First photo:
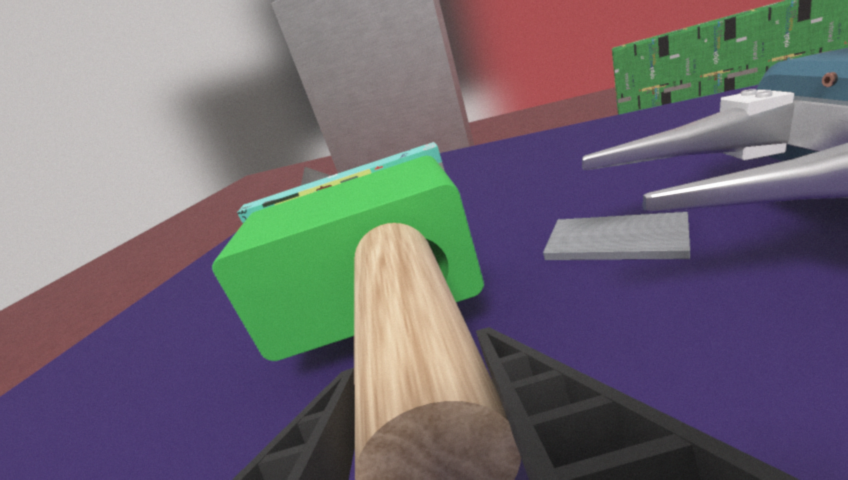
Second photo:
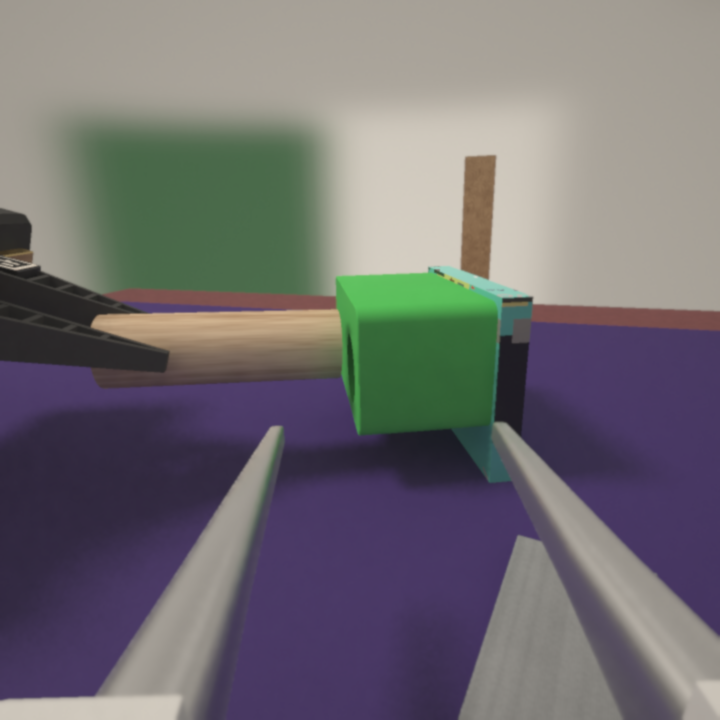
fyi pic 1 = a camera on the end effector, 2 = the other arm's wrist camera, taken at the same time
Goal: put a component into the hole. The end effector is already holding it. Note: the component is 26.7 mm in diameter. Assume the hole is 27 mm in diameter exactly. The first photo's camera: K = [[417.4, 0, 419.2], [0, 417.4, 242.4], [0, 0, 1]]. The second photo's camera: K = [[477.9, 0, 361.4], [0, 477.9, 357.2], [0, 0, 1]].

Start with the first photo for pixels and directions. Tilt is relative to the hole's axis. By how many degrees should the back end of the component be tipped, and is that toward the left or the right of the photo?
2°, toward the left.
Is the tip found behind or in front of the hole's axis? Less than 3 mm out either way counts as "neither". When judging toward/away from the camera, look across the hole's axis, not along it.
in front
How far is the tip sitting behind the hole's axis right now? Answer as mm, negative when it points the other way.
-7.9
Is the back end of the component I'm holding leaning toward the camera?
Yes.
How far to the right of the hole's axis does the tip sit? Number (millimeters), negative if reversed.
-5.8
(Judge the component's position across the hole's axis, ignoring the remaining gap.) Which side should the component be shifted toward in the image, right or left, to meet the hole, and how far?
Right, 5.8 mm
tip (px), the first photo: (393, 259)
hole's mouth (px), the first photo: (412, 270)
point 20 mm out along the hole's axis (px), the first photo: (418, 298)
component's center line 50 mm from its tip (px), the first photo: (411, 341)
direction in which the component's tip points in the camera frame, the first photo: [-0.15, -0.35, 0.93]
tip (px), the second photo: (338, 343)
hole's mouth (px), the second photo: (350, 368)
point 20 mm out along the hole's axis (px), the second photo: (298, 371)
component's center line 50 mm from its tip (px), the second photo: (204, 348)
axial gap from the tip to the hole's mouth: 4.2 mm
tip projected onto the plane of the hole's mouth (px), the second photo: (348, 343)
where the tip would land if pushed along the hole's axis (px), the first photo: (392, 254)
